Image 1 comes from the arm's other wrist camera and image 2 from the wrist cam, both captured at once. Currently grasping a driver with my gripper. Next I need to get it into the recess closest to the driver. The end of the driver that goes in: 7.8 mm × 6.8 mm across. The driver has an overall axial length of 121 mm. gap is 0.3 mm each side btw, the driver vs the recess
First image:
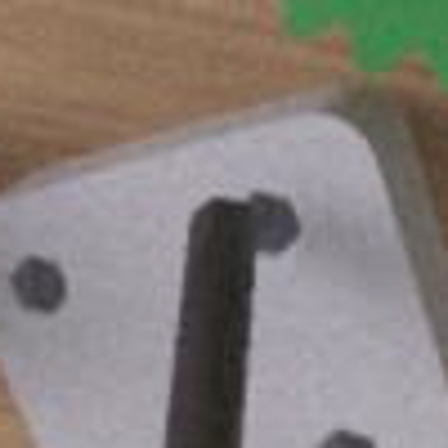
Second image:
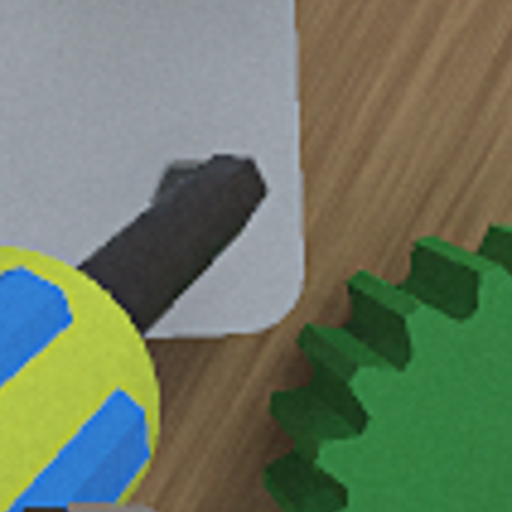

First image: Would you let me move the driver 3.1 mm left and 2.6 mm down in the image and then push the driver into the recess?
No. That move goes the wrong way. Tilt the driver's back end 13° left and 21° up in the image, pivoting on its tip. Roll it 4° counterclockwise, as seen from its back end. Move the driver 3.1 mm right and 2.6 mm down in the image. Then slide it straight in.
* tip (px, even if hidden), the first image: x=225, y=217
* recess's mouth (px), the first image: x=266, y=225
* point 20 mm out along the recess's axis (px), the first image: x=213, y=280
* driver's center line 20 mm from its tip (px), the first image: x=213, y=333
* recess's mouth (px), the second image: x=190, y=200
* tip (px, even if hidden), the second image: x=233, y=186
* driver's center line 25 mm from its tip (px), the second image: x=173, y=242
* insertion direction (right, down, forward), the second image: [0.02, -0.06, 1.00]
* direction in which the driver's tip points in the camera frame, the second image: [0.43, -0.16, 0.89]
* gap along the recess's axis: 6.0 mm
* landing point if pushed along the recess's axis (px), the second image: x=222, y=179
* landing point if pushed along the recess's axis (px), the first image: x=240, y=203
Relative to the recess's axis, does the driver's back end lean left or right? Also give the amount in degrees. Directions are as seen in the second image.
24° left
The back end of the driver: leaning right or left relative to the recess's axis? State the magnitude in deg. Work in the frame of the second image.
24° left
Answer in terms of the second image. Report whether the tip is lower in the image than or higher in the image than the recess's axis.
higher
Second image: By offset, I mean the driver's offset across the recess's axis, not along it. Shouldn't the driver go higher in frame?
No
